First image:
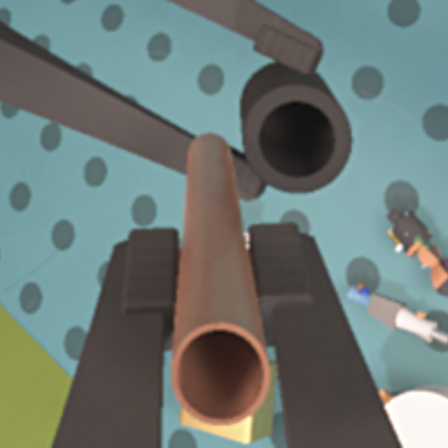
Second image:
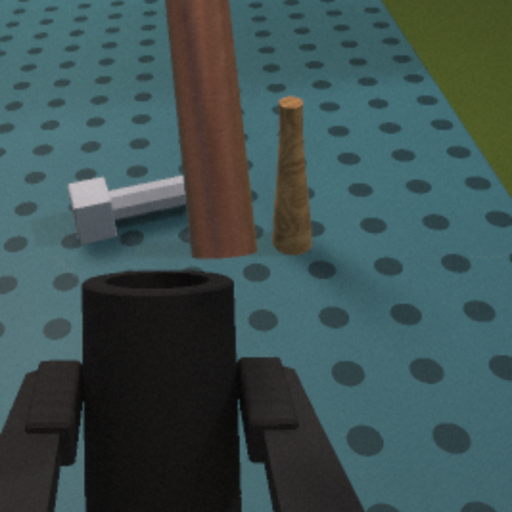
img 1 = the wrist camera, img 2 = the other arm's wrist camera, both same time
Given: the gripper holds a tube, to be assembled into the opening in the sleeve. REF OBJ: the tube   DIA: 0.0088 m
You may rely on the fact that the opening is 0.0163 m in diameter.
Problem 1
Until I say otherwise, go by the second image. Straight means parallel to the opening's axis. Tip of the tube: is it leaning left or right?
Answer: Right.
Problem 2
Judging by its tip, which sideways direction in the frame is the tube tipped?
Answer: Right
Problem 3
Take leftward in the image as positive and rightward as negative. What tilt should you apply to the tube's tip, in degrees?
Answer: 4°
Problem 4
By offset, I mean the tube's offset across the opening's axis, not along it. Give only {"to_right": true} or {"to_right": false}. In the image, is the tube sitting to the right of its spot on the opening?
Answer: {"to_right": true}
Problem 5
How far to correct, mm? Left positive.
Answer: 10 mm
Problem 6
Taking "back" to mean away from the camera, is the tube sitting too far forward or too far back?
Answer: too far forward
